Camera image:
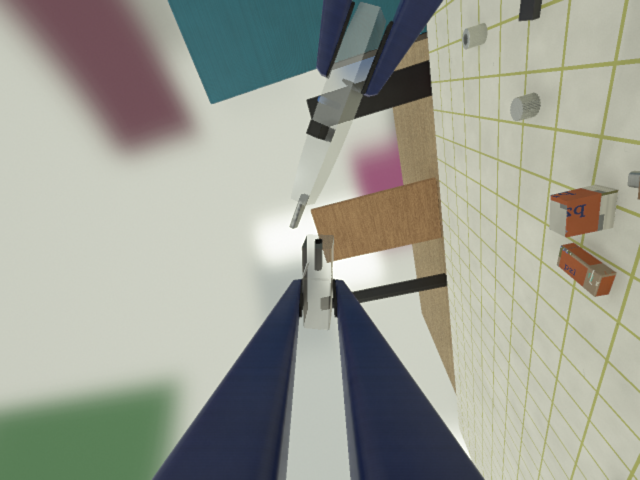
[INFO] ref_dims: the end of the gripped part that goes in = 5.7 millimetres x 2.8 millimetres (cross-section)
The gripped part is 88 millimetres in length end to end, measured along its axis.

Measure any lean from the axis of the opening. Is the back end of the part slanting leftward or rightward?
It slants rightward.
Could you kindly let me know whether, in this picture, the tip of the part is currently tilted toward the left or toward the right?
The tip is tilted toward the left.
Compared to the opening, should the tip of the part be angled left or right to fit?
Right.
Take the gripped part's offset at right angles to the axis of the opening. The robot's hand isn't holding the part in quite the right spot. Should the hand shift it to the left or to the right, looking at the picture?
It should shift it to the right.
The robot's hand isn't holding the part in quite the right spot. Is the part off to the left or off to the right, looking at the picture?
It's off to the left.
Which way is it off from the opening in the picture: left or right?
Left
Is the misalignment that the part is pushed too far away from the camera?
Yes
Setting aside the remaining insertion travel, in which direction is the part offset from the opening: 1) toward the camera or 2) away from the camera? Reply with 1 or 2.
2
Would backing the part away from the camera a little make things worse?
Yes
